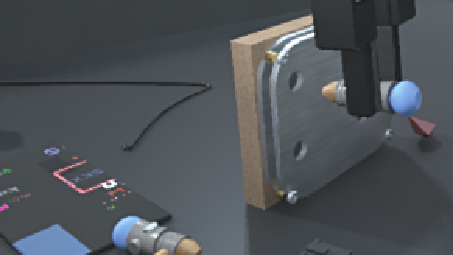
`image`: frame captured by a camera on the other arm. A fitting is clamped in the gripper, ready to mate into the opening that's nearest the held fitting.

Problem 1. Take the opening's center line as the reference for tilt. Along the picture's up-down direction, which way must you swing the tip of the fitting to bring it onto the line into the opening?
Upward

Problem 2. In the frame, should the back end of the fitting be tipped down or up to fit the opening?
down

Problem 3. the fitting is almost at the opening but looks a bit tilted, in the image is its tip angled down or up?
its tip is angled down.

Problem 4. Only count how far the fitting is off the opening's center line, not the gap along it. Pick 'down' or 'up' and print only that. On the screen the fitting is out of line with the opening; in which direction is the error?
down

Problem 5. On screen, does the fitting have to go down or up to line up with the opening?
Up

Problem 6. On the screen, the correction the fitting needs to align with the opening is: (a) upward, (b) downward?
(a) upward

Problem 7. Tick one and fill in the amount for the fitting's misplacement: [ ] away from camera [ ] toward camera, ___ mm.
Toward camera, 7.5 mm

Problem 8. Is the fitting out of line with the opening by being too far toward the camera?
Yes

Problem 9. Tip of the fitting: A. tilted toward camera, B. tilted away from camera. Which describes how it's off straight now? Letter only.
A
